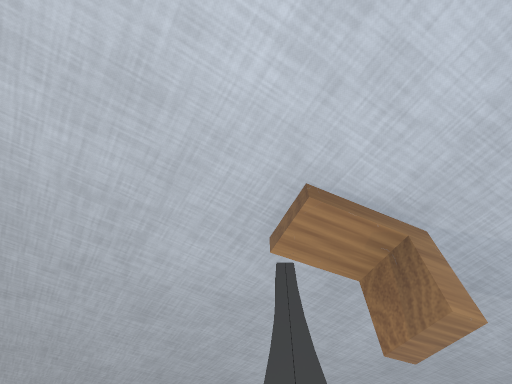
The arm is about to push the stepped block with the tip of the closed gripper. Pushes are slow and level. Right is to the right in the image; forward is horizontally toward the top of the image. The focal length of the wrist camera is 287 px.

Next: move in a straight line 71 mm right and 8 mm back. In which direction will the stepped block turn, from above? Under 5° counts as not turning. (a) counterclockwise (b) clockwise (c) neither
b

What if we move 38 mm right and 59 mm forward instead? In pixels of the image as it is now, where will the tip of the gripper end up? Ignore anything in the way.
(437, 131)
